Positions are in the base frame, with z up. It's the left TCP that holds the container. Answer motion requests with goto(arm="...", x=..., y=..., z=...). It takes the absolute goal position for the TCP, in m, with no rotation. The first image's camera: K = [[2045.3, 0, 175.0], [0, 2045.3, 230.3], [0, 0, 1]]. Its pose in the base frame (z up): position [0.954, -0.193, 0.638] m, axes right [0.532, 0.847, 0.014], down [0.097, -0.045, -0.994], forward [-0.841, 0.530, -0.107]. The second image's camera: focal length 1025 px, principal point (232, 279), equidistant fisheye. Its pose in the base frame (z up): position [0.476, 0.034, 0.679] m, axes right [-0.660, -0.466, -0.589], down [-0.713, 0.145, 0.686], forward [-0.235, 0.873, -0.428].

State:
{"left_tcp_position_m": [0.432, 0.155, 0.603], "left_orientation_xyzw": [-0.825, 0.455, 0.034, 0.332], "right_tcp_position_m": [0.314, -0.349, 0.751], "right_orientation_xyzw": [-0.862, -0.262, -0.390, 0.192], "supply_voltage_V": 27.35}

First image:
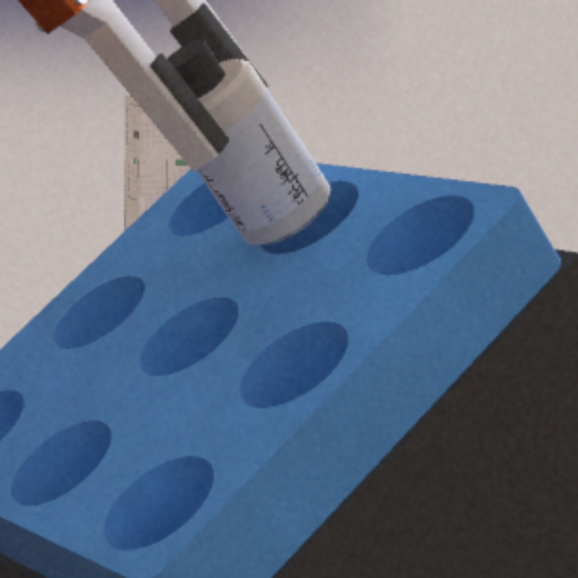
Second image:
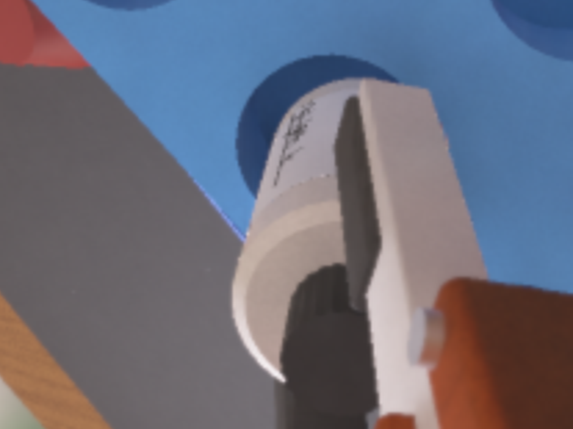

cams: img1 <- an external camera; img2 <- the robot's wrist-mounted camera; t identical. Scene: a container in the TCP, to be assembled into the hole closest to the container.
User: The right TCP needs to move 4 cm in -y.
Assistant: goto(arm="right", x=0.314, y=-0.389, z=0.751)
